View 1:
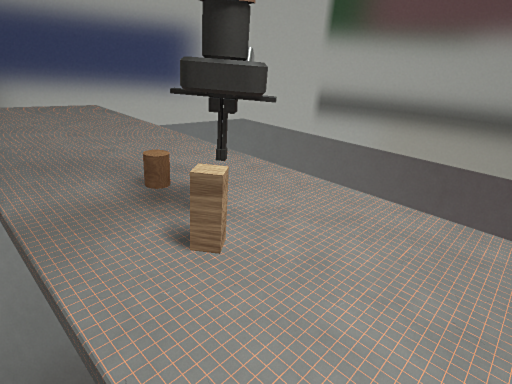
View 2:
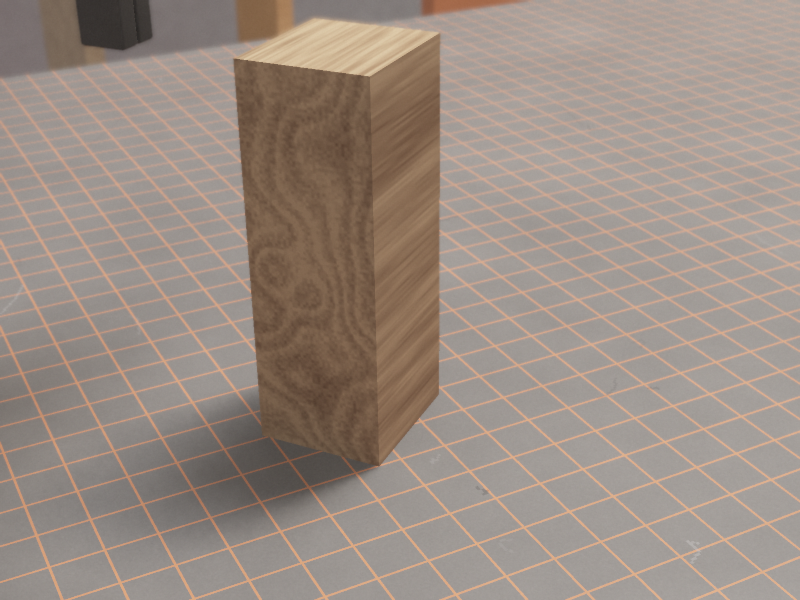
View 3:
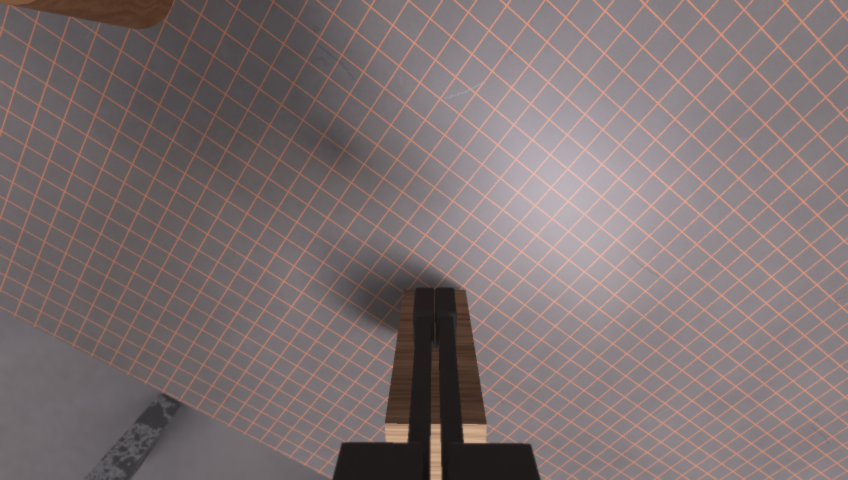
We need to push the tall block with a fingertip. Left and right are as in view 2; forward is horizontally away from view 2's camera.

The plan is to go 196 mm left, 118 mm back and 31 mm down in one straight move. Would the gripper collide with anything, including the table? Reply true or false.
false
